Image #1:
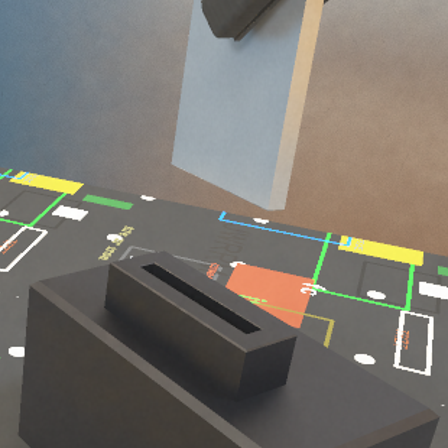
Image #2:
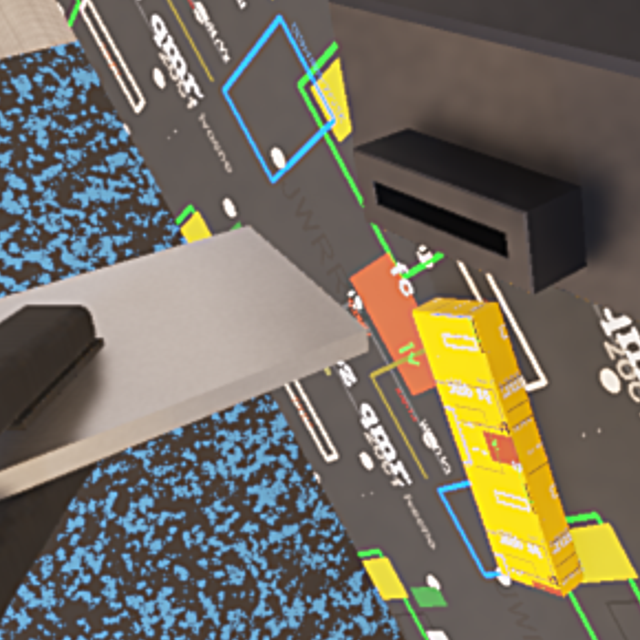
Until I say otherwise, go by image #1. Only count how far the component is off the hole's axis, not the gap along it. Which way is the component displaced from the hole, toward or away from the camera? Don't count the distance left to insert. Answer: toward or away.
toward

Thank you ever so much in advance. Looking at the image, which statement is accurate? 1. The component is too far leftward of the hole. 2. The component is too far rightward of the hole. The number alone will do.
2

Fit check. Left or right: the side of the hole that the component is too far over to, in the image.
Right

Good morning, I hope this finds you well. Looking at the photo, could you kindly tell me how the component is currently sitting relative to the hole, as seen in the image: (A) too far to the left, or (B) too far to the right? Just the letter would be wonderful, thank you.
B

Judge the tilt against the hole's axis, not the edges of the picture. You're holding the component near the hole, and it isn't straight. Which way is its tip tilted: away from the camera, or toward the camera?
toward

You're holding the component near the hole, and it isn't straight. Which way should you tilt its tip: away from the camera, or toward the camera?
away

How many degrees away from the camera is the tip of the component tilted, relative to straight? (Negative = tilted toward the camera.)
-5°
